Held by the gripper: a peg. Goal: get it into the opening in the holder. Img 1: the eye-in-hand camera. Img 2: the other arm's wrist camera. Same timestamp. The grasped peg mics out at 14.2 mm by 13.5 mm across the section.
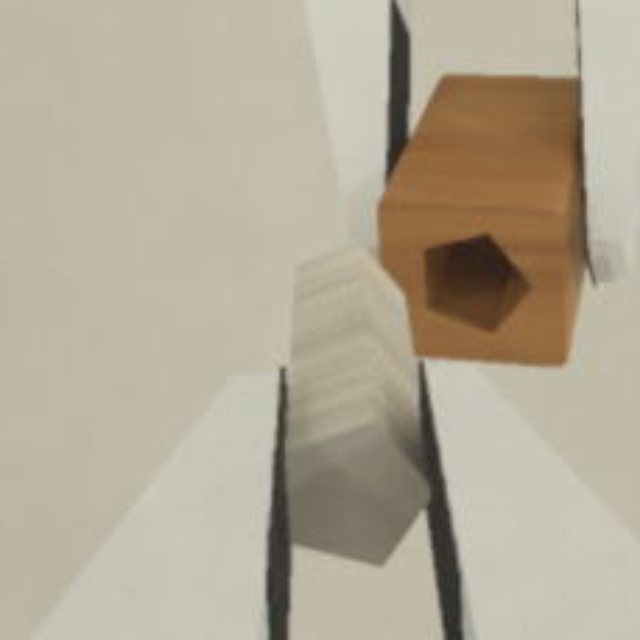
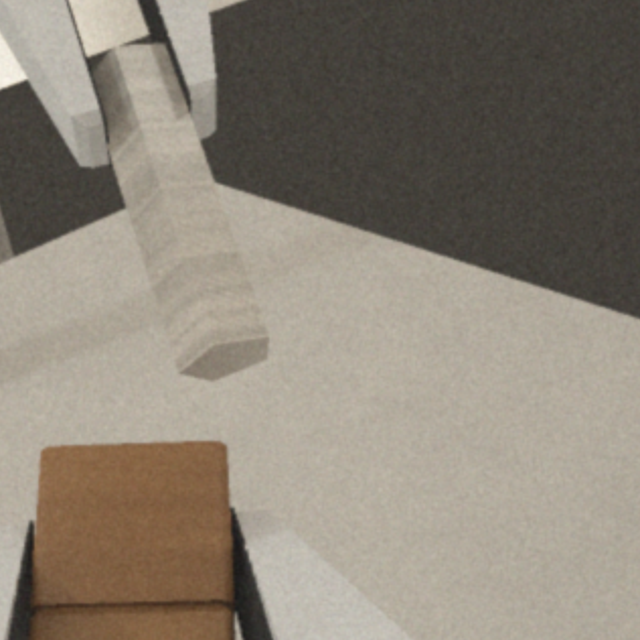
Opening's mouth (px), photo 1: (471, 284)
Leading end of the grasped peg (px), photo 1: (344, 297)
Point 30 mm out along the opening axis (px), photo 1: (429, 411)
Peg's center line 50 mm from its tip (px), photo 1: (352, 477)
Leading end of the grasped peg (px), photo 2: (228, 359)
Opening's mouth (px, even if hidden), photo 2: (139, 482)
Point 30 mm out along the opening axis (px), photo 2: (141, 306)
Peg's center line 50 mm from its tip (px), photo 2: (136, 87)
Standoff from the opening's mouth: 16 mm
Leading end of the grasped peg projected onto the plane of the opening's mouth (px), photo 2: (233, 459)
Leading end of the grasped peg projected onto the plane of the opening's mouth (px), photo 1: (372, 238)
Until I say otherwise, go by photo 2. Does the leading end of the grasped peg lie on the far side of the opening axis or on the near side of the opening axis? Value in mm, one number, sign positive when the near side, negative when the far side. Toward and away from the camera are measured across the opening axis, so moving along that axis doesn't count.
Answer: 7
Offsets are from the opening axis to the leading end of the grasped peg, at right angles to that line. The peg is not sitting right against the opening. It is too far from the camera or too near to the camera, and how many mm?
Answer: Too near to the camera, by 7 mm.
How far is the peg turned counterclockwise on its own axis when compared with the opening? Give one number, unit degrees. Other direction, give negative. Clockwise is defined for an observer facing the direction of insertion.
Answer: 0
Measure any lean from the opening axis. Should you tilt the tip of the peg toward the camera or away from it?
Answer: toward
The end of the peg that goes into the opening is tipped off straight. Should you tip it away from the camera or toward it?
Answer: toward
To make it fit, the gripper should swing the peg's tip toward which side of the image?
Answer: Left
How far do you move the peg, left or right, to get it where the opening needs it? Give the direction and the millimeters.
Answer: 13 mm left
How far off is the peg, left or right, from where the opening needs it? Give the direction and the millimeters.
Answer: 13 mm right
